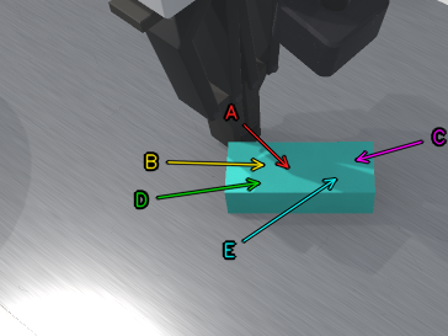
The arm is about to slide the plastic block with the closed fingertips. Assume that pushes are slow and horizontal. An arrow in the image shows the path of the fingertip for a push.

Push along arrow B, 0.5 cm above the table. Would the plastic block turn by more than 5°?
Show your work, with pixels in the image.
The push goes from (167, 162) to (262, 164).
In the image, it goes mostly right.
The center of mass is at (300, 177). Projected to the push's height, it's at (300, 183).
The push's line passes above the center of mass.
Pushing right, above the center of mass, turns it clockwise.
Answer: Yes.
